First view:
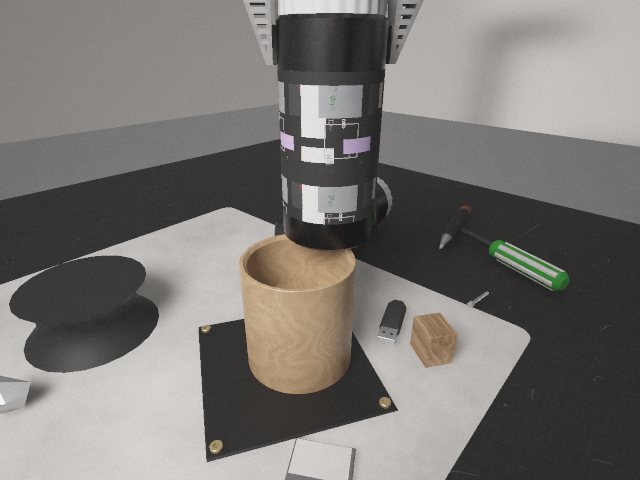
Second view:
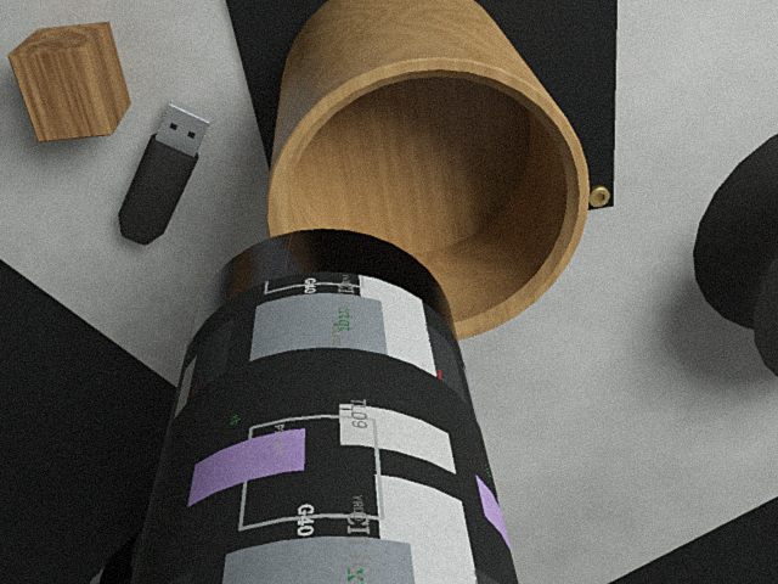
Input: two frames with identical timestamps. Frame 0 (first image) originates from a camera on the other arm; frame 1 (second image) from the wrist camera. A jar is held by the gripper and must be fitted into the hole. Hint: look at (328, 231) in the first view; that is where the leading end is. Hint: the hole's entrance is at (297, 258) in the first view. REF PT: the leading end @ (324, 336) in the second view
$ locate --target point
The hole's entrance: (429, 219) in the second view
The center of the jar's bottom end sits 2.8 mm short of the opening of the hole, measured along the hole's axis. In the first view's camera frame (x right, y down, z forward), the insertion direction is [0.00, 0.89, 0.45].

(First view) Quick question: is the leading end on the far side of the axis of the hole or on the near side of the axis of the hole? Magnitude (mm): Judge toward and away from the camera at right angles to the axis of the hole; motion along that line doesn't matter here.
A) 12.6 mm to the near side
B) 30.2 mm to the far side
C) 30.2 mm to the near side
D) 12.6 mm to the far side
B
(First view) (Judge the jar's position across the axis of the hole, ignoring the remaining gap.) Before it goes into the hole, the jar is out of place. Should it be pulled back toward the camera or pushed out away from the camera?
Pulled back
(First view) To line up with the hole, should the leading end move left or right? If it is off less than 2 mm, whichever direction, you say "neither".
Left
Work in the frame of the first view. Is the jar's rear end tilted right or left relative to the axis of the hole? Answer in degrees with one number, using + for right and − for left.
0.0
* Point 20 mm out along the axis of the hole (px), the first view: (296, 227)
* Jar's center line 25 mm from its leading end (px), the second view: (325, 414)
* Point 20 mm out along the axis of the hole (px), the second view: (442, 270)
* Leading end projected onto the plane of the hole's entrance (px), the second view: (324, 328)
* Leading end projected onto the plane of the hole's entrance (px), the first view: (328, 235)
